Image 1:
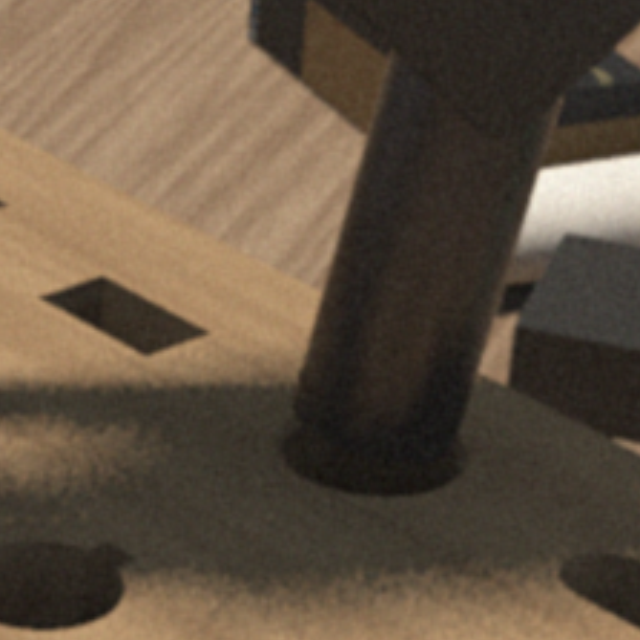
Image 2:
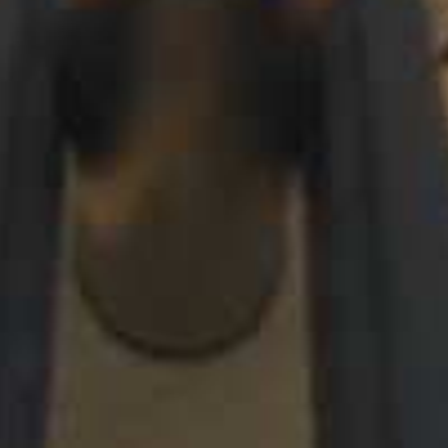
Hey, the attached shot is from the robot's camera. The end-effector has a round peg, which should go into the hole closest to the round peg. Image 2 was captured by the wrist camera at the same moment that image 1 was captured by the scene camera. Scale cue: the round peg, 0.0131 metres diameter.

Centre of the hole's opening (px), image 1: (371, 449)
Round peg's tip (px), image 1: (373, 421)
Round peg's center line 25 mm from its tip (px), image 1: (461, 125)
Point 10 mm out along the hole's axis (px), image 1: (383, 333)
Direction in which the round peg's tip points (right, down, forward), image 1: [-0.23, 0.87, 0.43]
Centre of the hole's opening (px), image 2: (178, 252)
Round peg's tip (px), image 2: (178, 250)
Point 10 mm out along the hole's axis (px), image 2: (179, 245)
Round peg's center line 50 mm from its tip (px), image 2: (190, 21)
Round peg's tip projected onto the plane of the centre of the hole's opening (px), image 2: (178, 252)
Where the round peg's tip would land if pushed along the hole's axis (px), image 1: (370, 449)
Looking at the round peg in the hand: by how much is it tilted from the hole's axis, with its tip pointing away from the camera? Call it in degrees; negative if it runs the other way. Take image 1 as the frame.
-3.3
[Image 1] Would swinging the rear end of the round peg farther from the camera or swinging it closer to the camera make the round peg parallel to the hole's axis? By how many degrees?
Closer, 3.3°
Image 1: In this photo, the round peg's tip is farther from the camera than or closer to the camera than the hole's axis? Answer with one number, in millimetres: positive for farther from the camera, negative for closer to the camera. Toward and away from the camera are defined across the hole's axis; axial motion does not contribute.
0
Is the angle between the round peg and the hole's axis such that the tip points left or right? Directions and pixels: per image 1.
Left
